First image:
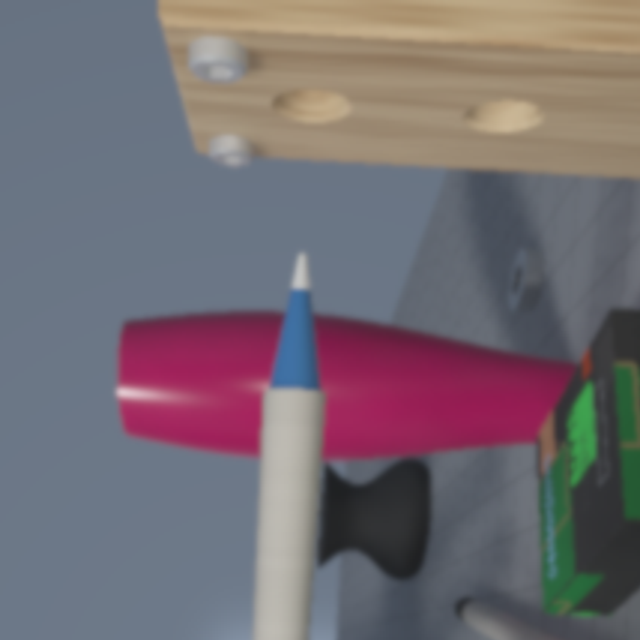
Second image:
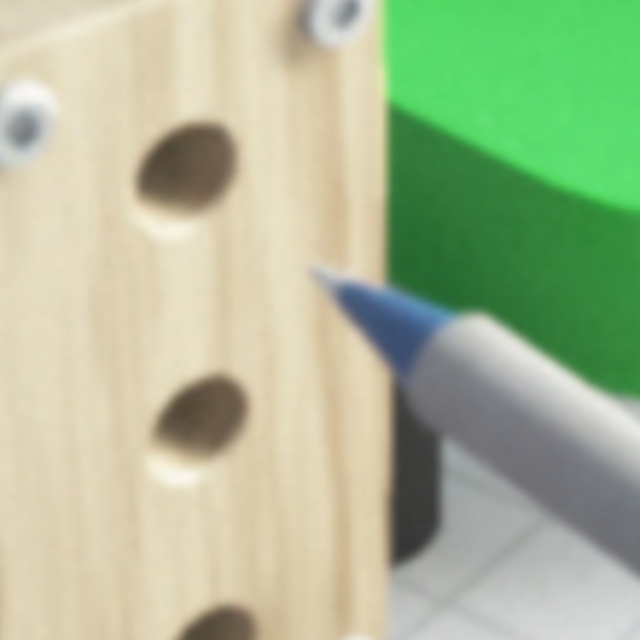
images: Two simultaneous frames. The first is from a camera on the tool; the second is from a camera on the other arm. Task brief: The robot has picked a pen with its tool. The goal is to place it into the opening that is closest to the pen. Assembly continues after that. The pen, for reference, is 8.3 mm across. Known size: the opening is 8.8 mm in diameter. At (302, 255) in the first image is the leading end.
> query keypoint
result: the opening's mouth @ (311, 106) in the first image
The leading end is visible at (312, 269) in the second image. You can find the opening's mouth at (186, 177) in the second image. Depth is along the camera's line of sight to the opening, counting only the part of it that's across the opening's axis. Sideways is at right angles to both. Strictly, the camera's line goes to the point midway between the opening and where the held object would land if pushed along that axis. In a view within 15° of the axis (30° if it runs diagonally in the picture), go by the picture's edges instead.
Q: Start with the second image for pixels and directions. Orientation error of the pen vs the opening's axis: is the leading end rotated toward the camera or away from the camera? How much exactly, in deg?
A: 0 deg
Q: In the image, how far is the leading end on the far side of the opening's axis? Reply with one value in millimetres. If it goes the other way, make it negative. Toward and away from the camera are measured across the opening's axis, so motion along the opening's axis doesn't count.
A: -0.1
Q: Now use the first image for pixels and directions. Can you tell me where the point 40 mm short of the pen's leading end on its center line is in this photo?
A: (284, 569)
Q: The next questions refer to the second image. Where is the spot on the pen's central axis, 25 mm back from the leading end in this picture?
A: (537, 428)
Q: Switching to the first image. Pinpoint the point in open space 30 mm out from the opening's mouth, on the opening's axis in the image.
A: (296, 373)
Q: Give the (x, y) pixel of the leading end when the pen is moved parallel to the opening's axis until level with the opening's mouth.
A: (311, 106)
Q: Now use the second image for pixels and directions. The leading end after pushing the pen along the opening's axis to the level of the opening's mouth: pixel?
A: (184, 177)
